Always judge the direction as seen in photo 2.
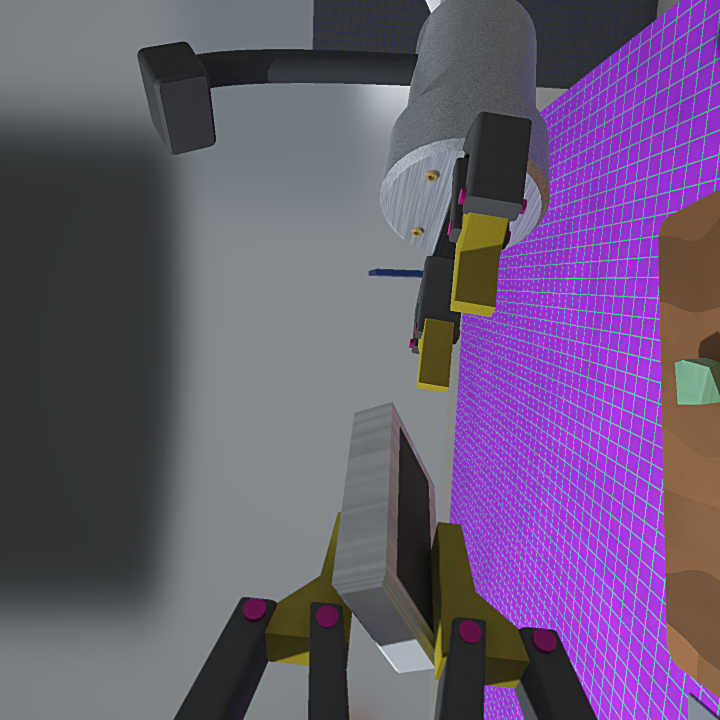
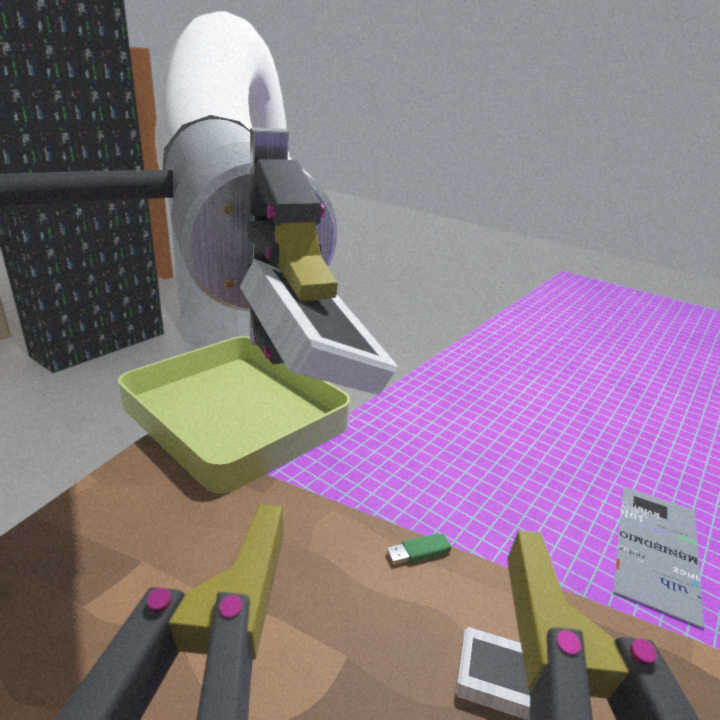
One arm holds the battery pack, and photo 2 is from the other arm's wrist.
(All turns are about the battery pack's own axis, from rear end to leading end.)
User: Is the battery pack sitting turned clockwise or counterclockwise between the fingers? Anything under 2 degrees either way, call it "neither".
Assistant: Clockwise
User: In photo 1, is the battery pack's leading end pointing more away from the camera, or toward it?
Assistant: Away
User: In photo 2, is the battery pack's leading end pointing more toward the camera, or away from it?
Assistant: Toward
